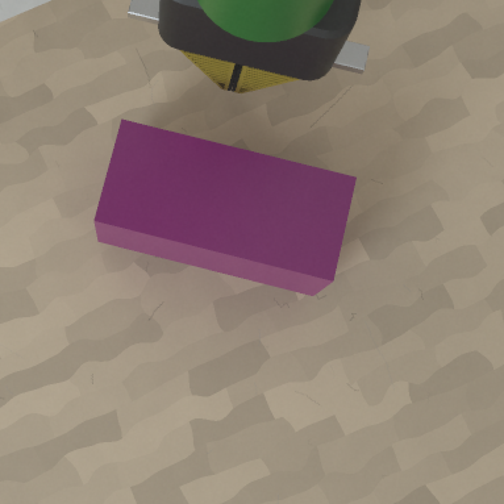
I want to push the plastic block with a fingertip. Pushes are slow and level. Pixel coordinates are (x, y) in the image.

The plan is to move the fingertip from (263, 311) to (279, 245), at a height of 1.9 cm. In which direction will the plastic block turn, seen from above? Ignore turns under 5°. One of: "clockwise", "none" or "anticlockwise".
anticlockwise
